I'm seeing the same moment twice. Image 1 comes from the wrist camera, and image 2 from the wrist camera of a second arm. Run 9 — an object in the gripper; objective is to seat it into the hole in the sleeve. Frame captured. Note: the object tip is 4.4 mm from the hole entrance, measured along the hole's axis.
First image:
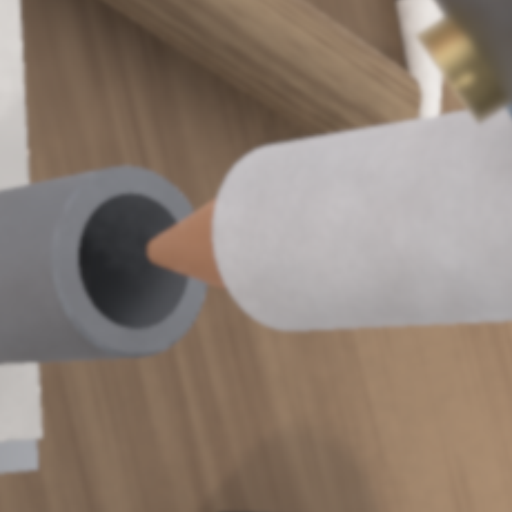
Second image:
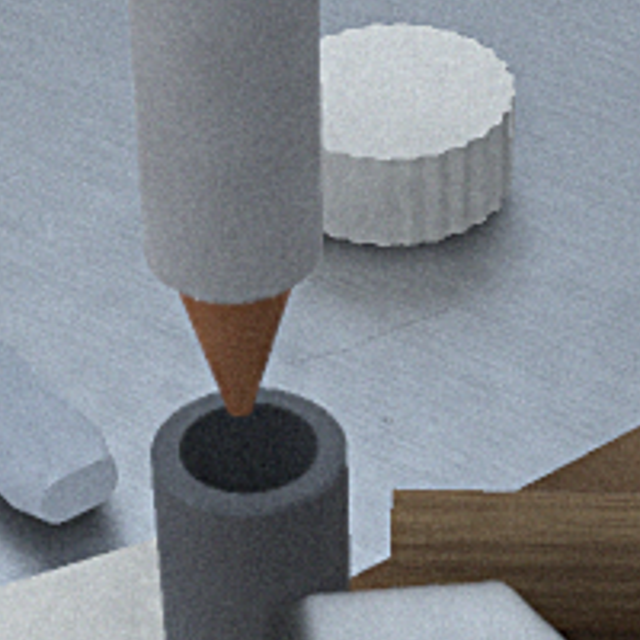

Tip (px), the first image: [157, 251]
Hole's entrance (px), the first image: [134, 260]
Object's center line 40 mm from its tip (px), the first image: [482, 215]
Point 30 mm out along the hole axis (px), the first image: [351, 233]
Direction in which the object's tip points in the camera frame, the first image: [-0.53, 0.16, 0.83]
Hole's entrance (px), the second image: [248, 447]
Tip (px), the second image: [239, 407]
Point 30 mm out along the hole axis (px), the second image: [234, 174]
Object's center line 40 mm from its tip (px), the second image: [224, 27]
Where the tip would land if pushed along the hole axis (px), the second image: [241, 445]
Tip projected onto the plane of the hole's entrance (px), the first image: [130, 254]
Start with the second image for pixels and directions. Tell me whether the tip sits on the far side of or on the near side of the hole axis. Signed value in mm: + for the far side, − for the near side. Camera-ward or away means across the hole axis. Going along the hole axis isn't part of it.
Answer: 0
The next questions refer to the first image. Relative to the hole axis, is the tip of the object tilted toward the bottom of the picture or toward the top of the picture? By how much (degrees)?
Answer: Up, 1°
